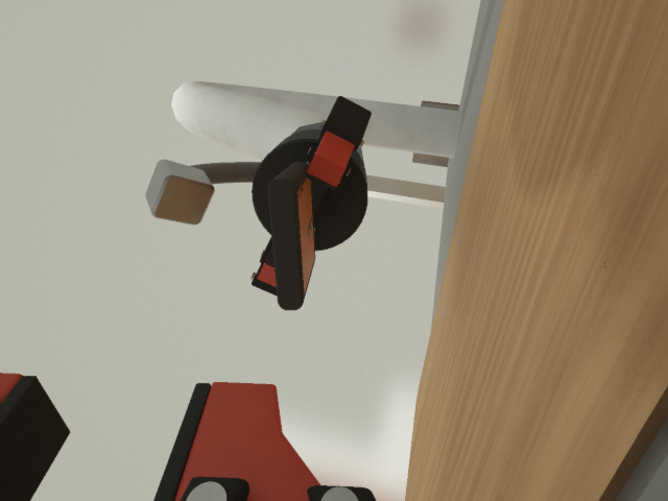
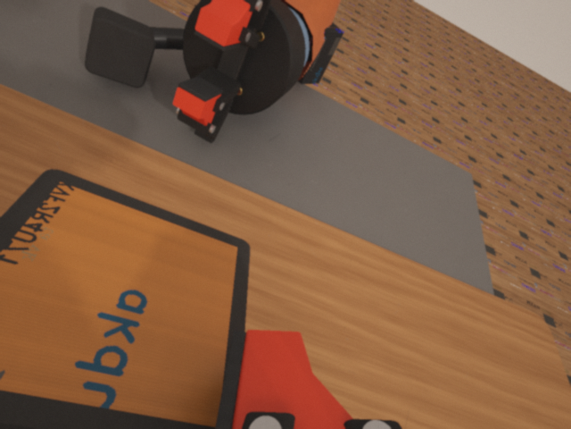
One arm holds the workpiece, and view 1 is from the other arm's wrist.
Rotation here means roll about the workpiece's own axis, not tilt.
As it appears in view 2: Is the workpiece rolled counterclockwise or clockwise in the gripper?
Clockwise

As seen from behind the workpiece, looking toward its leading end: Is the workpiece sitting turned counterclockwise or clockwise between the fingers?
Clockwise

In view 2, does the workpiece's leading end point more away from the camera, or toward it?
Away

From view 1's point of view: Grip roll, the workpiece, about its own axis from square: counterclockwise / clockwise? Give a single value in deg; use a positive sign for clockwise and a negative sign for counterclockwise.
-28.3
